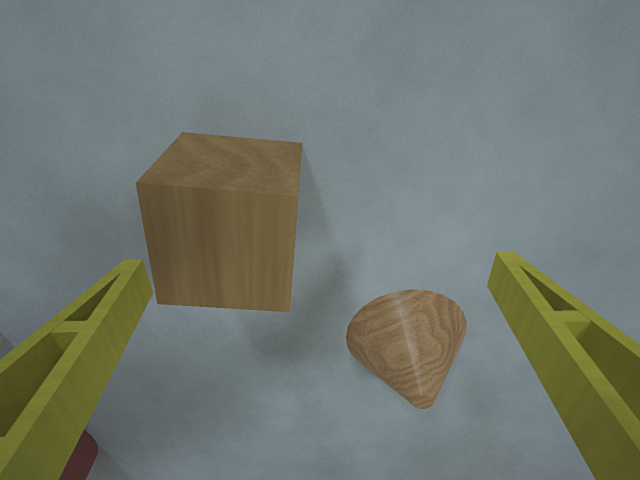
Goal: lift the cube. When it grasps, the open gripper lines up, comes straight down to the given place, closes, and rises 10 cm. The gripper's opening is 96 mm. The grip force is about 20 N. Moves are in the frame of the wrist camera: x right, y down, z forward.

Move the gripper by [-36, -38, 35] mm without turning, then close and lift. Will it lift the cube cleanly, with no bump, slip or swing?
Yes.

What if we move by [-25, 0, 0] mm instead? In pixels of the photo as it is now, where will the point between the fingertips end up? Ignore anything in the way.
[229, 272]

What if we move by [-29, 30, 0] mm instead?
[217, 380]

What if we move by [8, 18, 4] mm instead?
[346, 332]
